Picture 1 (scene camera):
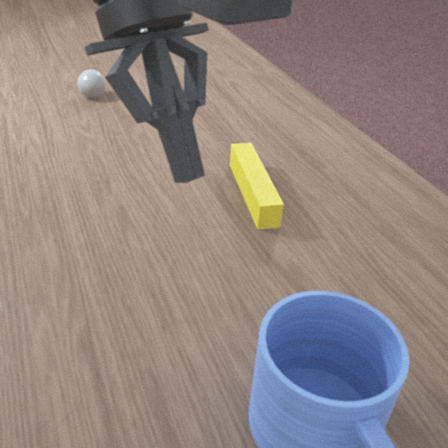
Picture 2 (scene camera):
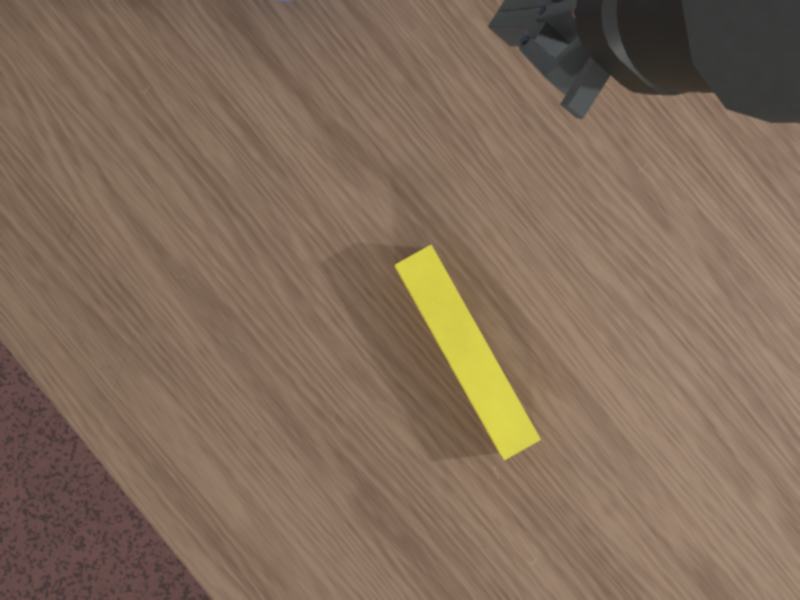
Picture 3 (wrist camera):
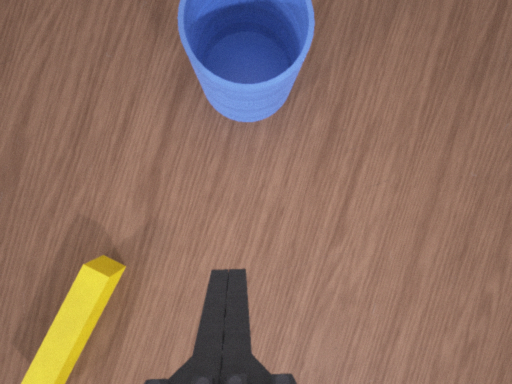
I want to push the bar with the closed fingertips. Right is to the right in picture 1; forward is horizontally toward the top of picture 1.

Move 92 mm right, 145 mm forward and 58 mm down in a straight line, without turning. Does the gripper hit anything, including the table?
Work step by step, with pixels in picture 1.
Path of the gripper's tip: [190, 179] to [285, 157]
Height above the table: 109 mm to 51 mm
Nothing is in the way.
Answer: No.
